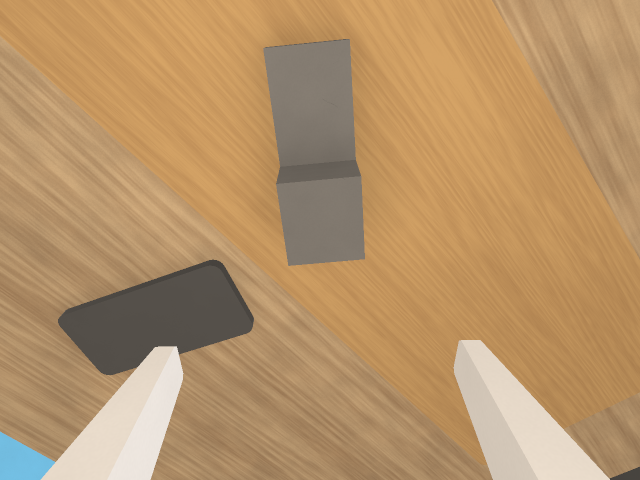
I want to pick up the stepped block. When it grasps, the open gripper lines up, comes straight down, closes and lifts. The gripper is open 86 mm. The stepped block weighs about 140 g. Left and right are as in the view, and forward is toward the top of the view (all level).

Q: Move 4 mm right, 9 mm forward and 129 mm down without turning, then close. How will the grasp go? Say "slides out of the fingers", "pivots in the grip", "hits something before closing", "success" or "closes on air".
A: success
